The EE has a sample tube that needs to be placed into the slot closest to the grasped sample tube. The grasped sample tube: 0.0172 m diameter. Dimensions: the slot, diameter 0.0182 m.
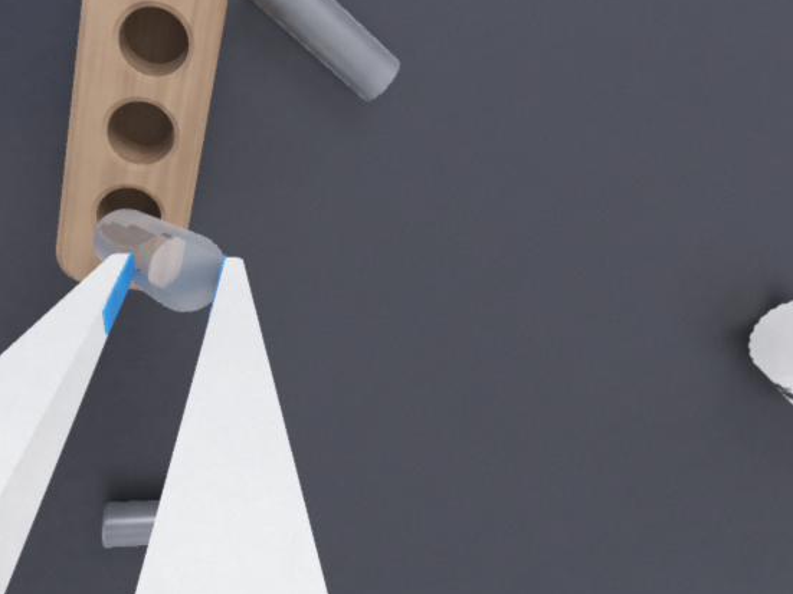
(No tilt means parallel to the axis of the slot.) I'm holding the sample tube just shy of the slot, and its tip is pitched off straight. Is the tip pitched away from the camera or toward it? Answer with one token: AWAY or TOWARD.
AWAY
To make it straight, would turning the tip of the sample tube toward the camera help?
Yes
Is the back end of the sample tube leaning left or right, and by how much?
Right, 15.6°
